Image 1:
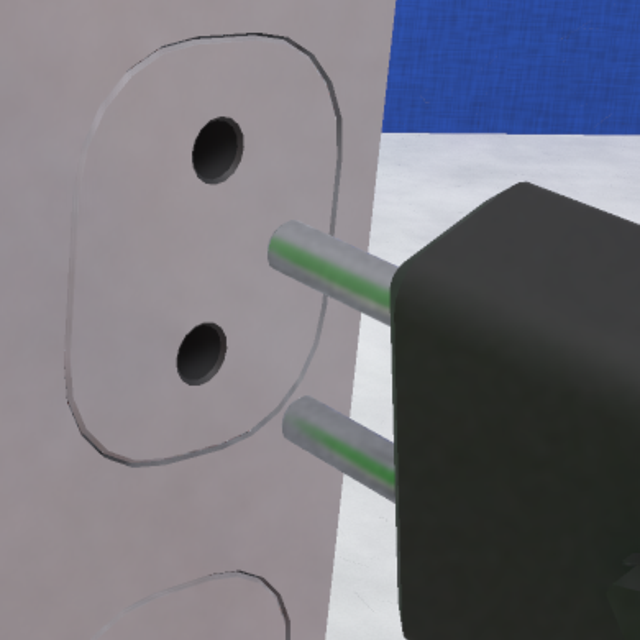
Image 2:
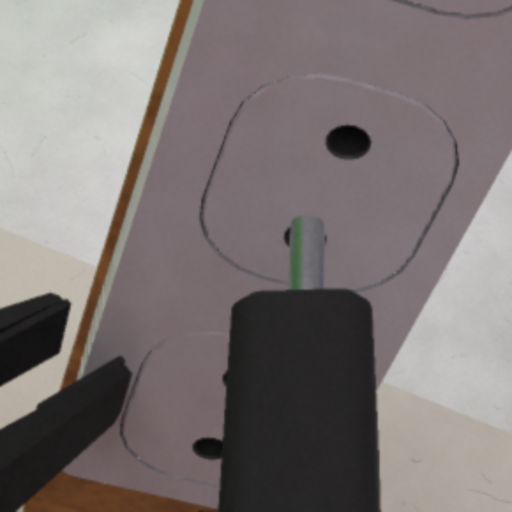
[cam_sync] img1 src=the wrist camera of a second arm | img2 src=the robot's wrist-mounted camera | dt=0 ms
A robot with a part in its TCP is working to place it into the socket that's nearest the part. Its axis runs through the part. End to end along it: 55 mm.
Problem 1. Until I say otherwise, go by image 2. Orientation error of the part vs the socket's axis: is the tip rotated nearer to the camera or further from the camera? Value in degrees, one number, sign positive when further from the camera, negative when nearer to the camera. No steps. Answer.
-9

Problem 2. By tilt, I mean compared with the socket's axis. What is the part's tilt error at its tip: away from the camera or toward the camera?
The tip is off by 9° toward the camera.

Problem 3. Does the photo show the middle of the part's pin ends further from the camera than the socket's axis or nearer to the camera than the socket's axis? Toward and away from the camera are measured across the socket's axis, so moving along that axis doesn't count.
further

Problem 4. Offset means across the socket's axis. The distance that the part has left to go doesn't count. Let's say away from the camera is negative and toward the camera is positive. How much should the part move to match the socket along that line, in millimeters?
+4.0 mm

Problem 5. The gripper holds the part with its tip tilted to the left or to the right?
The tip is tilted to the left.

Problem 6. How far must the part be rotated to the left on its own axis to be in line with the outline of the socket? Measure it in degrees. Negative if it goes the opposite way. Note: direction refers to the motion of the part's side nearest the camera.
-21

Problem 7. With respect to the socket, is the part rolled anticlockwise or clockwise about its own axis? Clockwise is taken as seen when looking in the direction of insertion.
anticlockwise
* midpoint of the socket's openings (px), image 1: [209, 254]
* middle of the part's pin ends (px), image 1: [288, 332]
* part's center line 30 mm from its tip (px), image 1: [612, 504]
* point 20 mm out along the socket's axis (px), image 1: [381, 319]
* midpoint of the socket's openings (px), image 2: [326, 191]
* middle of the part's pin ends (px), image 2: [312, 265]
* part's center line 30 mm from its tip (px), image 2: [309, 477]
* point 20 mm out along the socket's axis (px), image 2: [318, 299]
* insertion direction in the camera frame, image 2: [0.04, -0.61, 0.79]
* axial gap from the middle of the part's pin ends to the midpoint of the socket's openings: 1.03 cm
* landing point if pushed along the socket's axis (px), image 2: [316, 212]
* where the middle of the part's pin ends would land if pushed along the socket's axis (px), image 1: [205, 298]
